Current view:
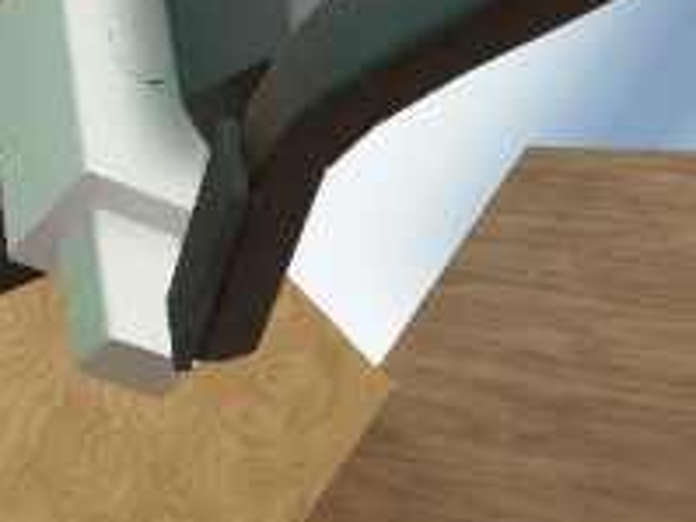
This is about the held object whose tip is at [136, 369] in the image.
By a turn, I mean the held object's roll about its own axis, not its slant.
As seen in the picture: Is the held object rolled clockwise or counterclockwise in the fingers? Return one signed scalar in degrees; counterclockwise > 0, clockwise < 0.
28
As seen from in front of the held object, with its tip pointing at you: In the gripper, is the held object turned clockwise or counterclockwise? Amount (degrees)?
counterclockwise, 28 degrees
